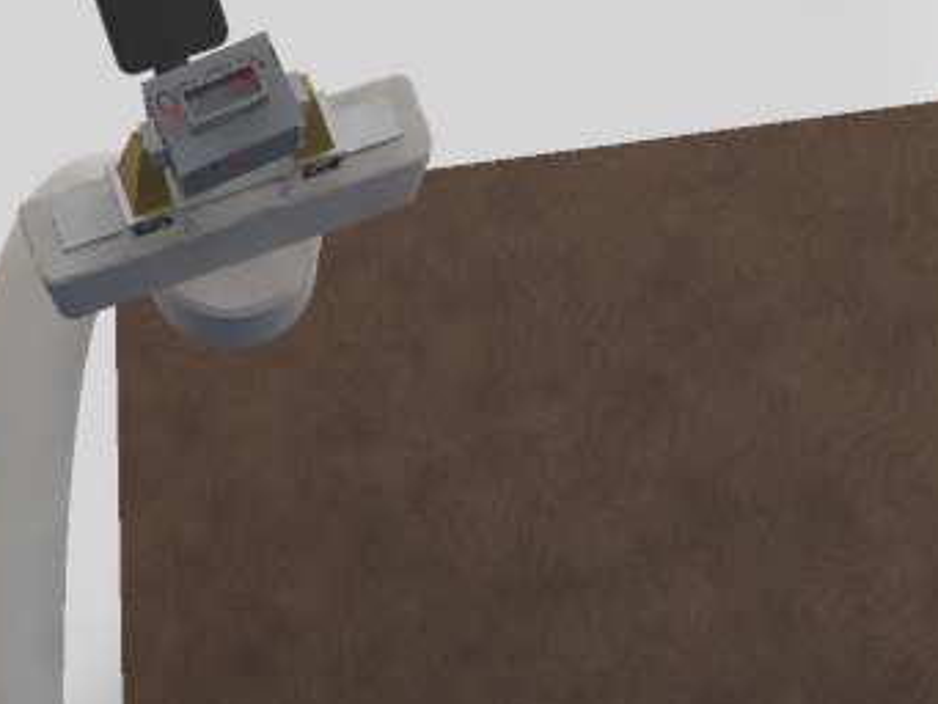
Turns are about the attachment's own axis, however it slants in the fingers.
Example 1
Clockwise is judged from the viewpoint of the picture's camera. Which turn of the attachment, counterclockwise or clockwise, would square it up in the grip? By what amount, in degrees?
clockwise, 4.2 degrees
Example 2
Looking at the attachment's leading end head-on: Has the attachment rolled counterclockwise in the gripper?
yes
